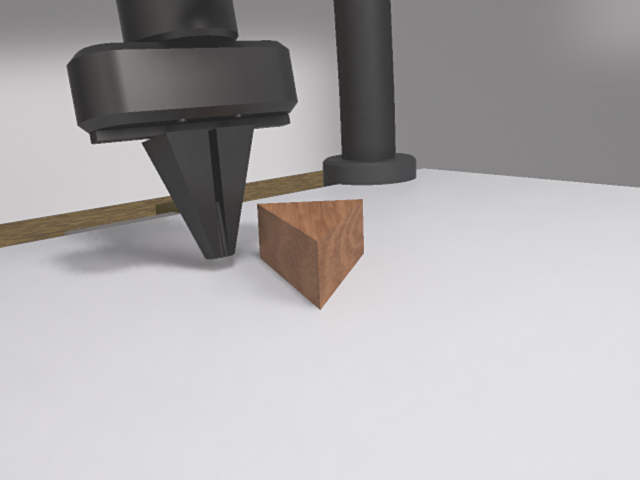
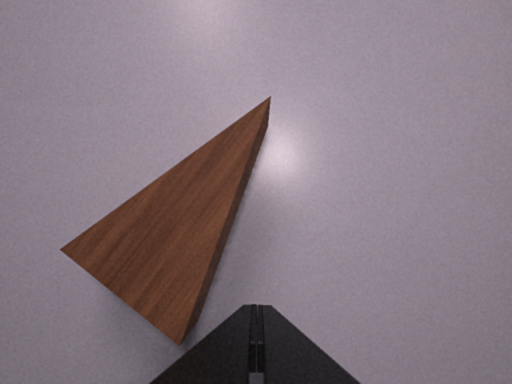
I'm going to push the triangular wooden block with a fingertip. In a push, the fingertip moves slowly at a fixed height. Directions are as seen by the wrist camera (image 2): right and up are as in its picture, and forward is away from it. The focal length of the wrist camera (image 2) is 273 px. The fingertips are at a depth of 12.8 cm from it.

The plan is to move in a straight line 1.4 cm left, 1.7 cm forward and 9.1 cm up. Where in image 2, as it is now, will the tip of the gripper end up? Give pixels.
(231, 130)

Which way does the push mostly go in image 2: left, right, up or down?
up

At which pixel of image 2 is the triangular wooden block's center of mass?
(183, 225)

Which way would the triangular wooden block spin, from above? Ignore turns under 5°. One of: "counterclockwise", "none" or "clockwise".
counterclockwise
